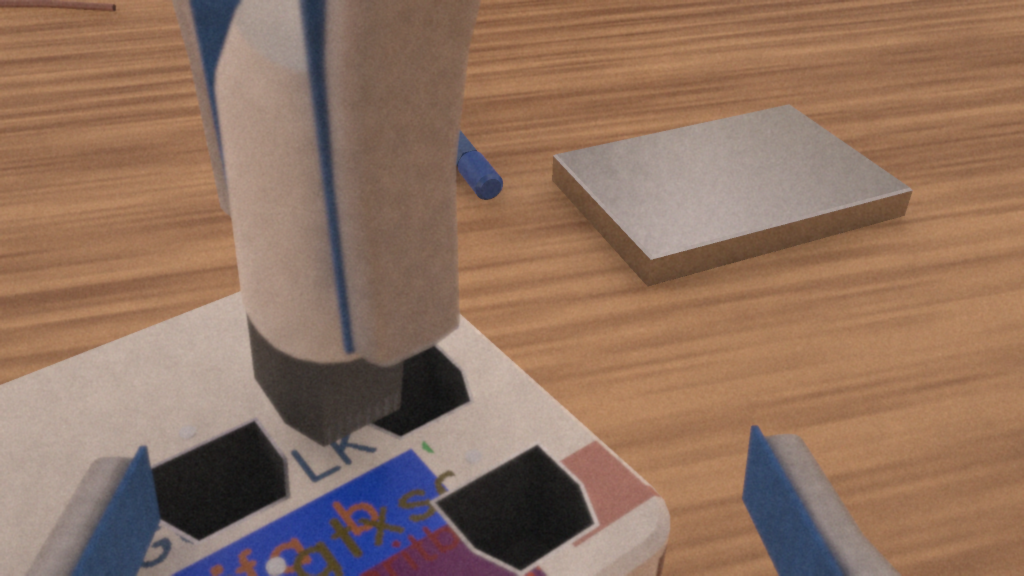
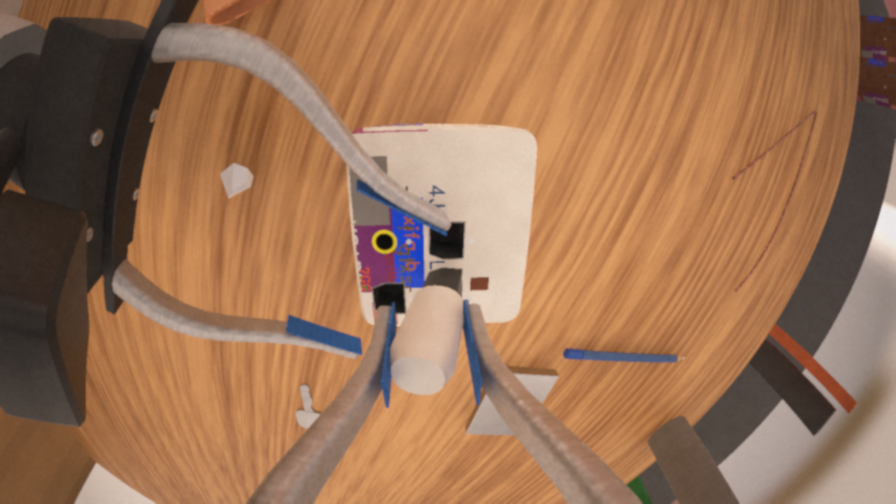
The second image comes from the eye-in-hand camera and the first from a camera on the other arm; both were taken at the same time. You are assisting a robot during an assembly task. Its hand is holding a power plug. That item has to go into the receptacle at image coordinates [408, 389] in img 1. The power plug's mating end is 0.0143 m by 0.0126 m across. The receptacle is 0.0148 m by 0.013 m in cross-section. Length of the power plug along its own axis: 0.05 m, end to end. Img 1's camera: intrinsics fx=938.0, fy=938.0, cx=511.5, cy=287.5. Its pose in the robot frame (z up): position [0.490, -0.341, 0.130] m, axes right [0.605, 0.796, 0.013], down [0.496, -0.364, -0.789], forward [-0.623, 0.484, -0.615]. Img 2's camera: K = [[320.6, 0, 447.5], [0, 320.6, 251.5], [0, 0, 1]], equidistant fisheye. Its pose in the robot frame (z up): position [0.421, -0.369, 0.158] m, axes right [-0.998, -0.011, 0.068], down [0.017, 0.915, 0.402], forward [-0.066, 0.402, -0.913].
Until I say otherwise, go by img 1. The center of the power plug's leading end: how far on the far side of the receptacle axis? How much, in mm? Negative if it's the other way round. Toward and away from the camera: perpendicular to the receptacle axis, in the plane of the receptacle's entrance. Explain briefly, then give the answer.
Img 1: tip at (335, 390), receptacle at (408, 389)
Img 2: tip at (445, 284), receptacle at (446, 298)
Let g be the gap along the axis, d the offset away from img 1's camera, and s the offset to the right in img 1
s ≈ -8.8 mm
In img 1 it looks 0.6 mm out along the axis: 0.72 g + 0.69 d + 0.03 s = 0.6
In img 2 it looks 0.3 mm across the axis (right is positive): 0.84 d - 0.54 s = 0.3
Solving: g = 6.3 mm, d = -5.3 mm
Answer: -5.3

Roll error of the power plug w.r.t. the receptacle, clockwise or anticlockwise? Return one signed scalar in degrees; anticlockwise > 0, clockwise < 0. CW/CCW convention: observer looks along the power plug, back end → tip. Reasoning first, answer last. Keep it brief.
Across its tip, its midline runs from (279, 417) to (387, 365)
Matched to the receptacle, that would run from (279, 416) to (387, 365)
So it's rolled about 0°
Answer: 0

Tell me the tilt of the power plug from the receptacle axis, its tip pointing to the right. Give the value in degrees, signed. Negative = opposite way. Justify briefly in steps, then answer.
Tip at (335, 390)
20 mm back along its center line: (333, 275)
If it were straight, that would be at (315, 253)
The difference has a component of 15.9 px to the right
At about 9.82 px/mm, that's 15.9 / 9.82 = 1.6 mm
Its back end leans asin(1.6 / 20) = 5° that way, so its tip points to the left
Answer: -5

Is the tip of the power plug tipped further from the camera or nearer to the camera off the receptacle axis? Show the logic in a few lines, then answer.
If it were straight, the power plug would be seen about 47° from end-on
It's seen about 36° from end-on
Its back end leans 47 - 36 = 11° nearer to the camera, so its tip points further from the camera
Answer: Further

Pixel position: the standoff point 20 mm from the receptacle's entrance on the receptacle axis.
(398, 263)

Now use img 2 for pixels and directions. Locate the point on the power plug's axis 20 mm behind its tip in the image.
(436, 313)

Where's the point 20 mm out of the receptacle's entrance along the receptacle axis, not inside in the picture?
(449, 327)

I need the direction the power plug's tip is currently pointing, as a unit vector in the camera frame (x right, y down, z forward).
[0.14, -0.39, 0.91]

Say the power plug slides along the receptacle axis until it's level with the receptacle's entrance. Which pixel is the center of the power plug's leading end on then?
(444, 276)

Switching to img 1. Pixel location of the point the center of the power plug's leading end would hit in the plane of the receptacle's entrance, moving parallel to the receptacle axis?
(340, 427)

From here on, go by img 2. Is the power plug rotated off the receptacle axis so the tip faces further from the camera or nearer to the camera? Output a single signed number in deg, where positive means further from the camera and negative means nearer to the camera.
2

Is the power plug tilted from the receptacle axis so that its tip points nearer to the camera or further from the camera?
Further
